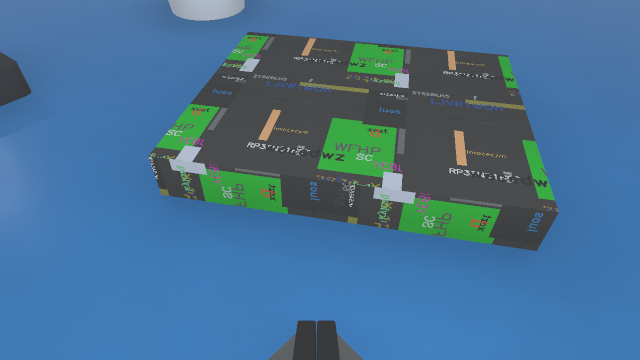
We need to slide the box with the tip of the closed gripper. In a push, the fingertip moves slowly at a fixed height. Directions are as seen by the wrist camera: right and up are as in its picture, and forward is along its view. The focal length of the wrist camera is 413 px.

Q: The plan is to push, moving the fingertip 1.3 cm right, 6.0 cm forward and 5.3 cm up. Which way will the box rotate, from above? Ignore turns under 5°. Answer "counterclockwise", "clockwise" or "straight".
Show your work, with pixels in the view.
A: The push goes from [316, 333] to [346, 170].
In the view, it goes mostly up.
The center of mass is at [358, 115]. Projected to the push's height, it's at [357, 125].
The push's line passes through the center of mass.
Pushing up, through the center of mass, slides it with almost no turn.
Answer: straight
